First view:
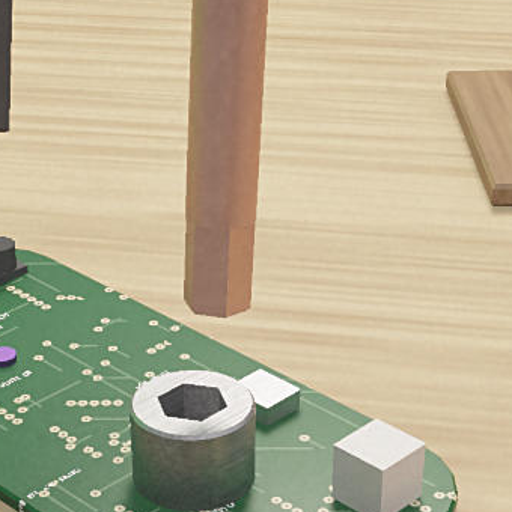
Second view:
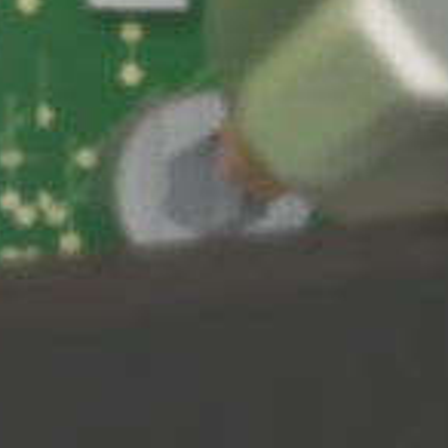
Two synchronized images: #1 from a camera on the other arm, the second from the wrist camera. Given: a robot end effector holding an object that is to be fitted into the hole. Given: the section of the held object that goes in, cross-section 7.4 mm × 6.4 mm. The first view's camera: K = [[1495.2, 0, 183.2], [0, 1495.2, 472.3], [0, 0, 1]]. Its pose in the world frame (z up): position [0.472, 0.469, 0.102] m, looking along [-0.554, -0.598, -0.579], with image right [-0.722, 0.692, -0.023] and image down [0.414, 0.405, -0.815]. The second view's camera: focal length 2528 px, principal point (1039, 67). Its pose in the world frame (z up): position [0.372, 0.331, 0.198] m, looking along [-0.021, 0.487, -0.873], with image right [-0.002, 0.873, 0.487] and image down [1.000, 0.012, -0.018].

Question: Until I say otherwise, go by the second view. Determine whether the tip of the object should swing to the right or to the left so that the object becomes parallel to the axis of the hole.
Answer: Left

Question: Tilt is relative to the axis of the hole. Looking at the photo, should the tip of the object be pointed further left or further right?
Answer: It should be pointed further left.

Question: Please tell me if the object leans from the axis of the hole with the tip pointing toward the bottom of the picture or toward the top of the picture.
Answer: Down

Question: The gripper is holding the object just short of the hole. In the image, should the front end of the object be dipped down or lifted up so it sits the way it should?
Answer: up

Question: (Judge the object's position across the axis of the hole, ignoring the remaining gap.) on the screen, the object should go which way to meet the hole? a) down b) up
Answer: a

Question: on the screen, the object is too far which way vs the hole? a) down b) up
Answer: b
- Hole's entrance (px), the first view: (192, 401)
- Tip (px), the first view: (216, 307)
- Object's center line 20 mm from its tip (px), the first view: (224, 121)
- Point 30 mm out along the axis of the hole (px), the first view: (186, 147)
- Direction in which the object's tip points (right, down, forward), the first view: [-0.03, 0.89, 0.46]
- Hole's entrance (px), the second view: (217, 188)
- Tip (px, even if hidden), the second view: (269, 150)
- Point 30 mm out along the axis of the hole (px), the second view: (317, 200)
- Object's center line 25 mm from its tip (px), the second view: (335, 98)
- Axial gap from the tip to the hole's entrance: 11.2 mm
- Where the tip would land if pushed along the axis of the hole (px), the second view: (234, 148)
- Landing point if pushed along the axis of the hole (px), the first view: (217, 395)

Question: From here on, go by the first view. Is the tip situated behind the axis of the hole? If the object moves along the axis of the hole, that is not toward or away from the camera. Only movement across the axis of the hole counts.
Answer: Yes
